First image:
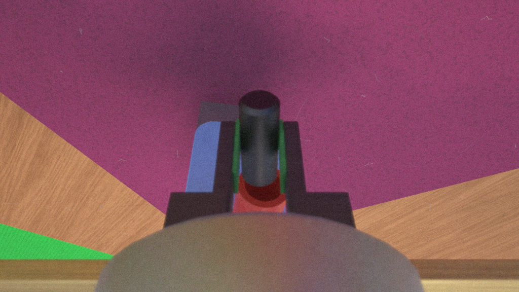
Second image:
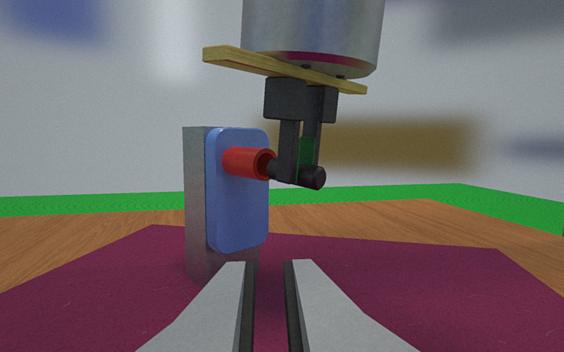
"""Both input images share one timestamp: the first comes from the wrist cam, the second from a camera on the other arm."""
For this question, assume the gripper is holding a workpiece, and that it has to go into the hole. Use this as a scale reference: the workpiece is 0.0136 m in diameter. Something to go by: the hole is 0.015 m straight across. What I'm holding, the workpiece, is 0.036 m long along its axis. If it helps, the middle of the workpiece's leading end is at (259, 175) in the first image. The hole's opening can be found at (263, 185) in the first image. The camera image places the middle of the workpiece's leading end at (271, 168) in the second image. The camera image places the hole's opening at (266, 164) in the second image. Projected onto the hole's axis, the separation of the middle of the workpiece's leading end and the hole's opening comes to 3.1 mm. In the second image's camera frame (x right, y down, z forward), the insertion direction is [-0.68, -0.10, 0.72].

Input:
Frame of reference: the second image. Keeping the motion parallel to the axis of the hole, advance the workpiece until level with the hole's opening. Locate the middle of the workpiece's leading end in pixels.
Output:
(268, 167)
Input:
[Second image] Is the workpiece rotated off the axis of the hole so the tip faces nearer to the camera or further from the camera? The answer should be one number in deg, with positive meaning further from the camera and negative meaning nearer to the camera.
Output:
-9
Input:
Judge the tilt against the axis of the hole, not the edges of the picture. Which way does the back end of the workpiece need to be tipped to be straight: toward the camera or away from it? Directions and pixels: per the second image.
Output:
The back end needs to be tipped toward the camera.
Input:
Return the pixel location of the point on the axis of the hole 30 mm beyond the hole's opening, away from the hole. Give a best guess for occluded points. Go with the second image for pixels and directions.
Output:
(301, 168)
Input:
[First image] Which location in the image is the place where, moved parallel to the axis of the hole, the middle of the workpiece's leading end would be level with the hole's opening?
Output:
(258, 180)
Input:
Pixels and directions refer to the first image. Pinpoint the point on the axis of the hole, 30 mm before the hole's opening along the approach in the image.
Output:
(277, 132)
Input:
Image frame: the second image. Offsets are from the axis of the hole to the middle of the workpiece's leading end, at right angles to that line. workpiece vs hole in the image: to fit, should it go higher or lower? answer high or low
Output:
high
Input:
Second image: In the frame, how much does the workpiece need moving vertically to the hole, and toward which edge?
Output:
1.7 mm, toward the top edge
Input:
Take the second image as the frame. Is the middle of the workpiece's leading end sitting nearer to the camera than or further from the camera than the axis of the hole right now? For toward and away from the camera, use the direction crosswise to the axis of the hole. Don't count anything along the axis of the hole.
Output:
Further
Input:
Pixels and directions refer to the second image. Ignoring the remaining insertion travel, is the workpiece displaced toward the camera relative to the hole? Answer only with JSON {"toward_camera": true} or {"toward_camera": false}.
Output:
{"toward_camera": false}
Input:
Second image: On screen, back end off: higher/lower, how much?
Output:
Lower, 4°
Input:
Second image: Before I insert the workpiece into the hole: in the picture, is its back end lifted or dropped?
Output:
Dropped
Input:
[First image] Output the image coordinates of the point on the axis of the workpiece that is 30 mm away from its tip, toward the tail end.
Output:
(259, 114)
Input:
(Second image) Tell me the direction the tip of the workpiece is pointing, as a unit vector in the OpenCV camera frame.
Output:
[-0.77, -0.18, 0.61]
